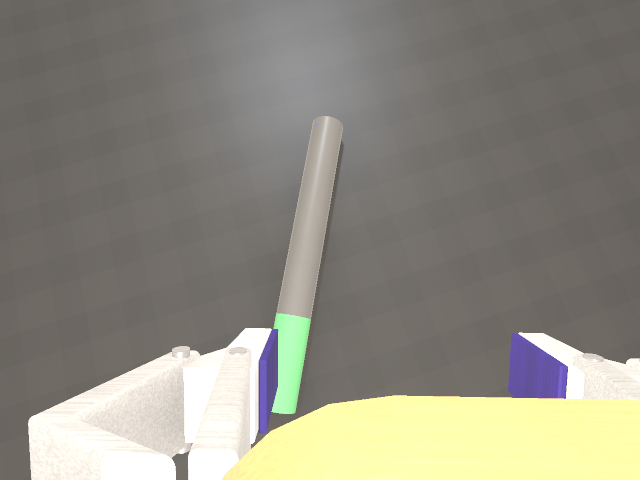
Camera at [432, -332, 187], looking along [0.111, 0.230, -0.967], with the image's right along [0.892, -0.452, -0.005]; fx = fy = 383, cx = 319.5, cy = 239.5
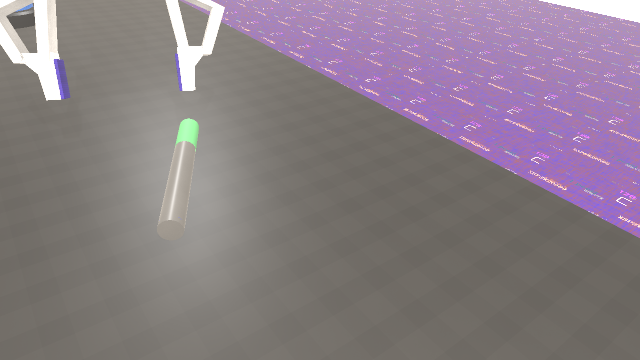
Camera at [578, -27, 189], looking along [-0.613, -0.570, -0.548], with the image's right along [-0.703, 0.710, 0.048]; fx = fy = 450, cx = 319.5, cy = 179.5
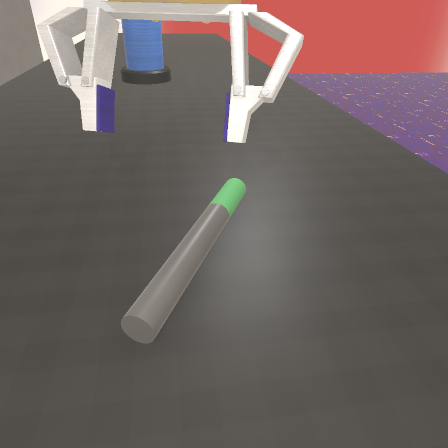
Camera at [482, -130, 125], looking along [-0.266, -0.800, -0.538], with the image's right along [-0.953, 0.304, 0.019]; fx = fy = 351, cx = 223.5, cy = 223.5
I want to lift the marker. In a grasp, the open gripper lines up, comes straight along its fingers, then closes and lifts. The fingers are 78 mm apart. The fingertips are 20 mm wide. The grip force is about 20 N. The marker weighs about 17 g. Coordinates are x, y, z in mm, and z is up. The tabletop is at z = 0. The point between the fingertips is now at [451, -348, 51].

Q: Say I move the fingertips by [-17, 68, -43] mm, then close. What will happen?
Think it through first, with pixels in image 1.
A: Open fingertips: [196, 239] and [357, 241]
Their height above the table: 8 mm
Way in: clear.
The fingers overlap it by 12 mm from their tips.
Width at the pads: 15 mm
Once gripped, the pads press on it head-on.
Weight: about 17 g
Center of mass: [304, 254]
The pads can hold that.
Answer: It's held firmly, and lifts cleanly.
